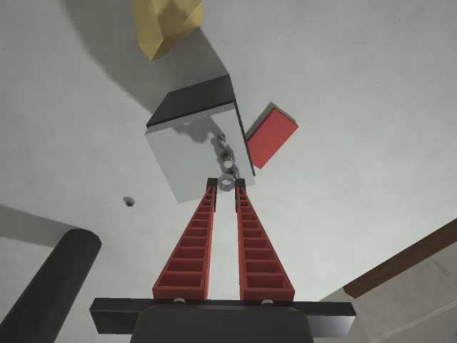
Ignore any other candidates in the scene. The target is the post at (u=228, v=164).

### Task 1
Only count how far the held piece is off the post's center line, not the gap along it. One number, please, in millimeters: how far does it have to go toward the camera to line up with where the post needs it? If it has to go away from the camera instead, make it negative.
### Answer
+8.2 mm

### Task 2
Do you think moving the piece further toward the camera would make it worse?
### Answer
No

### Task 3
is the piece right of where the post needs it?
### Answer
no

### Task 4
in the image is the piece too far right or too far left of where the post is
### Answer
too far left
